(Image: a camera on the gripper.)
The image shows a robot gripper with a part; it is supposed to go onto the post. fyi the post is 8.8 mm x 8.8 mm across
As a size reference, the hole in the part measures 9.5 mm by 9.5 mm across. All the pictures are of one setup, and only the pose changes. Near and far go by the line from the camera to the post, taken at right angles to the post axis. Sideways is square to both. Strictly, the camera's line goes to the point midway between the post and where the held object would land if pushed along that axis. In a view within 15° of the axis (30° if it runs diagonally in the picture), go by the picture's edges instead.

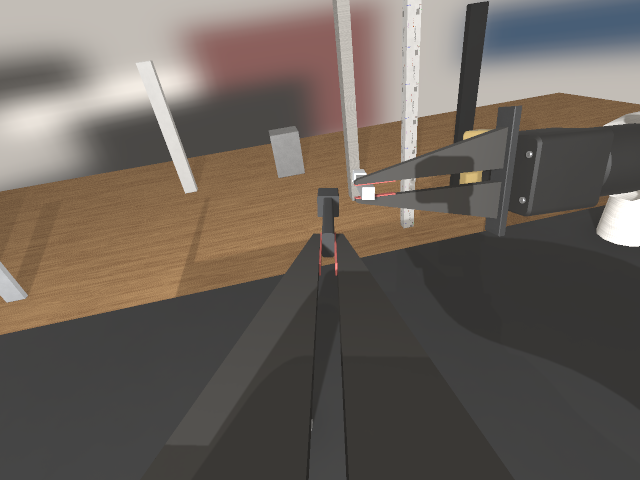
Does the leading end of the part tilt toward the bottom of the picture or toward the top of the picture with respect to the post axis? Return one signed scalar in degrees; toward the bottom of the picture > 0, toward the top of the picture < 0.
-3
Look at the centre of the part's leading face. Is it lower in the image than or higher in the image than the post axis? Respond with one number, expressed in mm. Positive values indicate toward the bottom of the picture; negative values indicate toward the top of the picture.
0.7
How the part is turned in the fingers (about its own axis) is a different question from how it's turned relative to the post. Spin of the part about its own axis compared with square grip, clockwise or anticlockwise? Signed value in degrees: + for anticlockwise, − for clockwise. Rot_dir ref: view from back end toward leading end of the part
0

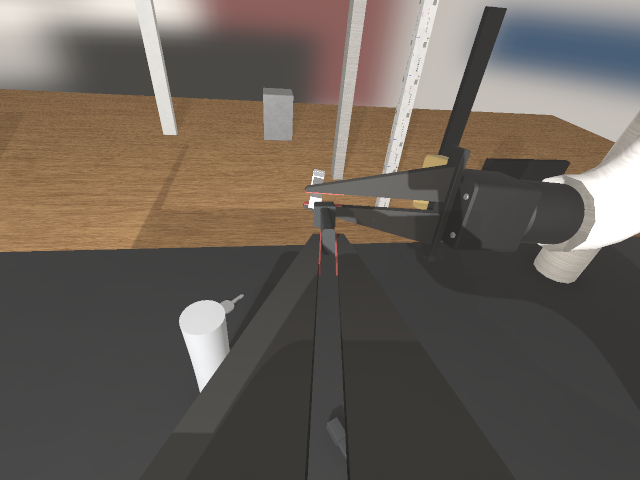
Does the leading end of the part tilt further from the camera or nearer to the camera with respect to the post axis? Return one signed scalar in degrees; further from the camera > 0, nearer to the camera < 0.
10
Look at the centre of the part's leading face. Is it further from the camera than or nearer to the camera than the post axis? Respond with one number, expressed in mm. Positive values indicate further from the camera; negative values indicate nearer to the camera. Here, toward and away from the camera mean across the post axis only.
-1.3
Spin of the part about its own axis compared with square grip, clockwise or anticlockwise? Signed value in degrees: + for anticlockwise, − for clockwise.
0

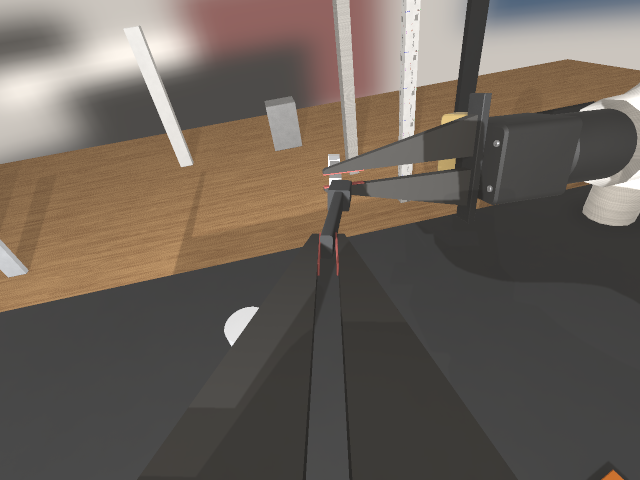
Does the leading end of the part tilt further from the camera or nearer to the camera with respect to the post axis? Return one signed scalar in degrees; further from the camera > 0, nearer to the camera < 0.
-2
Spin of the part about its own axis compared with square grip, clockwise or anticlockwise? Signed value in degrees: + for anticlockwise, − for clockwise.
0

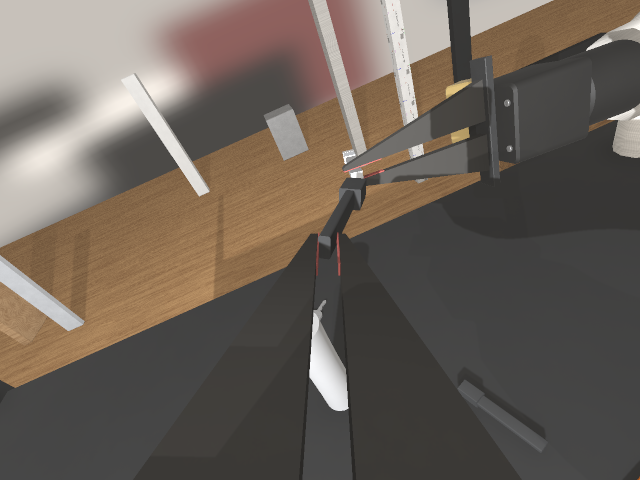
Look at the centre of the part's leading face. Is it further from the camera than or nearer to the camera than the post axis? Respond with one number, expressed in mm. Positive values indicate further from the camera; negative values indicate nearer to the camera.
-1.9
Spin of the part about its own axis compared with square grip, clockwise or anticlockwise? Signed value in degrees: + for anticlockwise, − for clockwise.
0

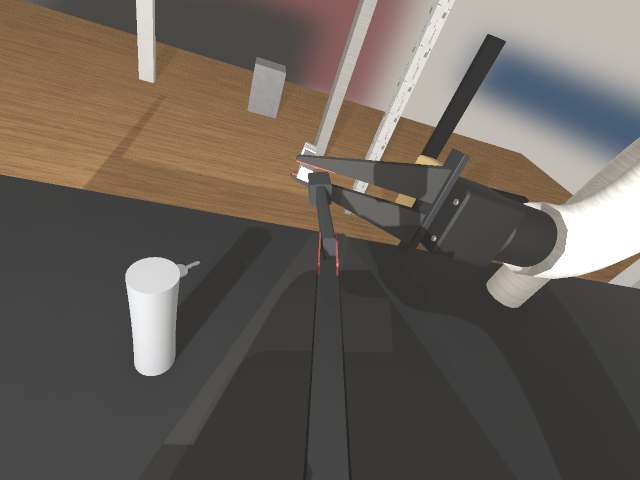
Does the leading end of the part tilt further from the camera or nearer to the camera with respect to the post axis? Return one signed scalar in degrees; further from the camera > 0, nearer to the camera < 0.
-5
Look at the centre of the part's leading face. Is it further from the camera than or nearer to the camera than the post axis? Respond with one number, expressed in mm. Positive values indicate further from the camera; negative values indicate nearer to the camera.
1.0
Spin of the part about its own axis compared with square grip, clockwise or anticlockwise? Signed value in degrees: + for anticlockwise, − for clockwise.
0

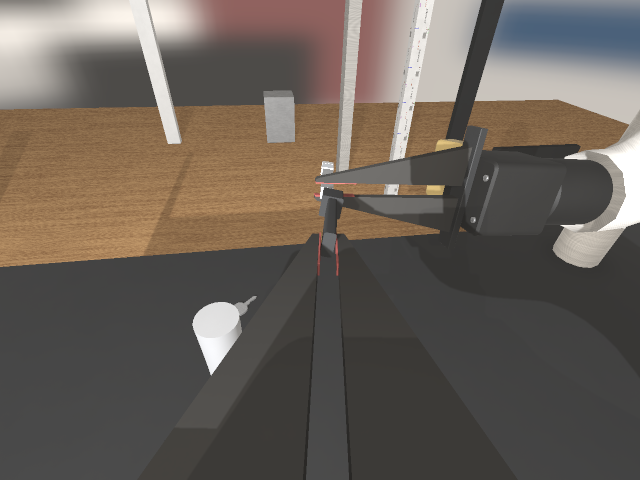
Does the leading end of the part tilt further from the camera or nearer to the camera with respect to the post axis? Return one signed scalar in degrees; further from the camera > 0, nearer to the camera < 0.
3
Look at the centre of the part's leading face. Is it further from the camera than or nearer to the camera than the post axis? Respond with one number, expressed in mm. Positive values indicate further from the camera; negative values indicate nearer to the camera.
0.0
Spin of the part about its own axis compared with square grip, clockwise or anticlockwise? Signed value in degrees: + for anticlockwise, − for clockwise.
-11
